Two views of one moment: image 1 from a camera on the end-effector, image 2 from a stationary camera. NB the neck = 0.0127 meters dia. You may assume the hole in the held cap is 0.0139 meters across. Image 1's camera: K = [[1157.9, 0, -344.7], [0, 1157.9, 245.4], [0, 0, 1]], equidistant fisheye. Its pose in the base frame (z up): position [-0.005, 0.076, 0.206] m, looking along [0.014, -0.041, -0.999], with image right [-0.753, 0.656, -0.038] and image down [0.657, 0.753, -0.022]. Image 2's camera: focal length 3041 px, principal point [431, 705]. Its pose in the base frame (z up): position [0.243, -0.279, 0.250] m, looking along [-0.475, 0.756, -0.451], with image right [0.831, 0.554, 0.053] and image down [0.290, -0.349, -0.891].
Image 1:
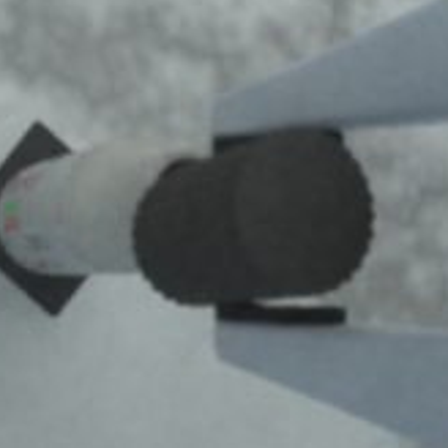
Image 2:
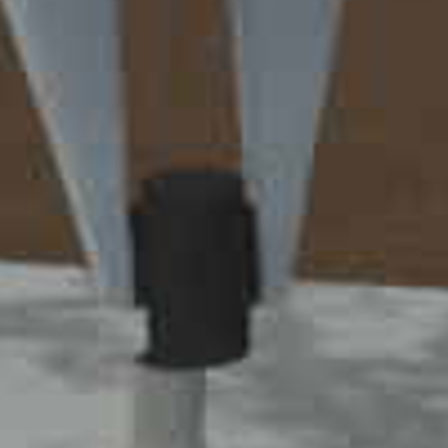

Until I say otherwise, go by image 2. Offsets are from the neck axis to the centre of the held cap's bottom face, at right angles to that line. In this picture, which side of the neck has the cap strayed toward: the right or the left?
It has strayed toward the right.
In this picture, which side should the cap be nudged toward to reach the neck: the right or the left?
It should be nudged toward the left.
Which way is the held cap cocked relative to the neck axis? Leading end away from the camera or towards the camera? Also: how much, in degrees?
away, 0.4°
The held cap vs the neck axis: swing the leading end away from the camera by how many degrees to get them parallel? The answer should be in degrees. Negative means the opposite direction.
-0.4
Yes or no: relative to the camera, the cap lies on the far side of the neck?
Yes
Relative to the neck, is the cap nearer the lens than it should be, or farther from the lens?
Farther
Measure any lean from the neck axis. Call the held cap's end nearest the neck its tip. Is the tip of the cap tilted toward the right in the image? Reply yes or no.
yes
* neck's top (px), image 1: [189, 196]
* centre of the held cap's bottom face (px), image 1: [193, 237]
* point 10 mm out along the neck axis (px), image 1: [222, 191]
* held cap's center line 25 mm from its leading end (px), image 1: [286, 215]
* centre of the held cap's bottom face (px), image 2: [199, 349]
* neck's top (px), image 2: [168, 359]
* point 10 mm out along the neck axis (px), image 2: [169, 303]
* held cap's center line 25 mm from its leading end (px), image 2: [192, 209]
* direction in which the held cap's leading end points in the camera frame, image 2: [0.01, 0.89, 0.46]
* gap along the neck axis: 0.0016 m
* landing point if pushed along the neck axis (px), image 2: [199, 358]
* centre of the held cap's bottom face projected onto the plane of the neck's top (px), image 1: [188, 237]
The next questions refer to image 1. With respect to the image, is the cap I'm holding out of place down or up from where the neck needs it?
down
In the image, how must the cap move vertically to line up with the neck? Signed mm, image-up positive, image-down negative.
+5.2 mm
